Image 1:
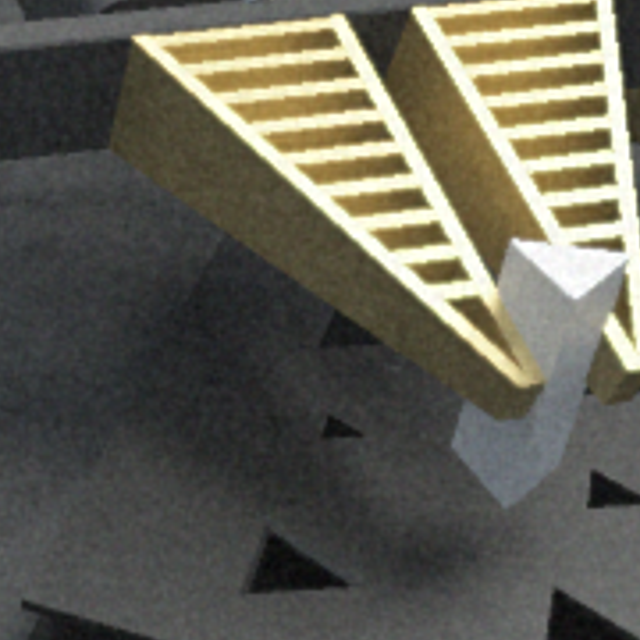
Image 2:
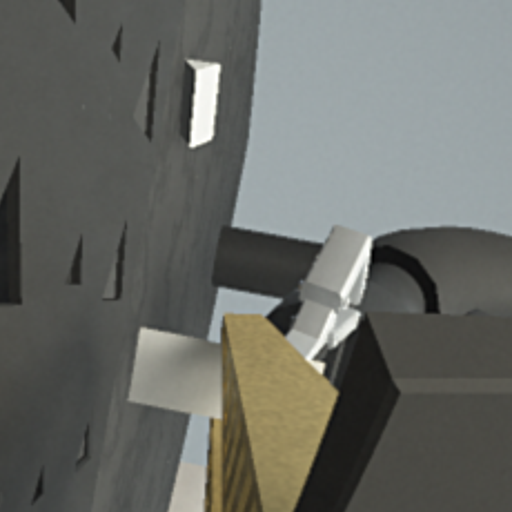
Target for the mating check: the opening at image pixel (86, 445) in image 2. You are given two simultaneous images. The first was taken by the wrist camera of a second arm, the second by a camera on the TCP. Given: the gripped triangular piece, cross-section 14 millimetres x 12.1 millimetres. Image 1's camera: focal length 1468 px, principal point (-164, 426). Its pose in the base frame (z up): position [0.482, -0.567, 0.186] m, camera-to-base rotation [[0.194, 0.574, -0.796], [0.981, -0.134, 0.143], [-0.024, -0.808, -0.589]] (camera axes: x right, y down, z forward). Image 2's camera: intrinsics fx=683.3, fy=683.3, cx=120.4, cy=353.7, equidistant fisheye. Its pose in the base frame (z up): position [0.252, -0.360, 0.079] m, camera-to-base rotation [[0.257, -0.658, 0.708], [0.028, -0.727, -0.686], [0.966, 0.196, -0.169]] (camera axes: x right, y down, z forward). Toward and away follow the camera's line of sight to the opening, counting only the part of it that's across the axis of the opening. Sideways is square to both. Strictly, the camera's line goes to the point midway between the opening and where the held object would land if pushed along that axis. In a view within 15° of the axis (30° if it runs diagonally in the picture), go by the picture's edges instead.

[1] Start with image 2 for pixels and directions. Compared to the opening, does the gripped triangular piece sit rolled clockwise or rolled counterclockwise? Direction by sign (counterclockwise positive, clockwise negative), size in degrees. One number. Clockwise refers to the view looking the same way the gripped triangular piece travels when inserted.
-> +37
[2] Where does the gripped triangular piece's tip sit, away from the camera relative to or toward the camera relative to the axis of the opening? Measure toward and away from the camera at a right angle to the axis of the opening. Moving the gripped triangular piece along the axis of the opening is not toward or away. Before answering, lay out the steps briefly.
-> Image 2: tip at (137, 359), opening at (86, 445)
Image 1: tip at (505, 473), opening at (291, 565)
Let g be the gap along the axis, d the offset away from image 2's camera, and s the offset downward in image 2
s ≈ -19.4 mm
In image 2 it looks 5.7 mm out along the axis: 0.98 g + 0.19 d + 0.01 s = 5.7
In image 1 it looks 18.7 mm out along the axis: 0.77 g - 0.61 d + 0.18 s = 18.7
Solving: g = 10.5 mm, d = -23.1 mm
=> toward
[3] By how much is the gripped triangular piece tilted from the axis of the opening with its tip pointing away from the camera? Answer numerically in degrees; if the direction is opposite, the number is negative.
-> -3
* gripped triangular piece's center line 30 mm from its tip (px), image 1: (563, 290)
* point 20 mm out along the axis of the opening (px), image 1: (315, 450)
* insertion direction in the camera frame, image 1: [0.02, 0.81, 0.59]
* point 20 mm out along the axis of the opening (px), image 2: (173, 465)
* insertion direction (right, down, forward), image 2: [-0.97, -0.20, 0.17]
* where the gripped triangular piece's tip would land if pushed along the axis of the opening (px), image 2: (84, 348)
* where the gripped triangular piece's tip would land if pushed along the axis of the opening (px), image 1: (487, 531)
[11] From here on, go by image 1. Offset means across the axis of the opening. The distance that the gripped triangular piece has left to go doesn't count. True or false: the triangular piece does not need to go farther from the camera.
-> True
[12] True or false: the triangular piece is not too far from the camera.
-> False
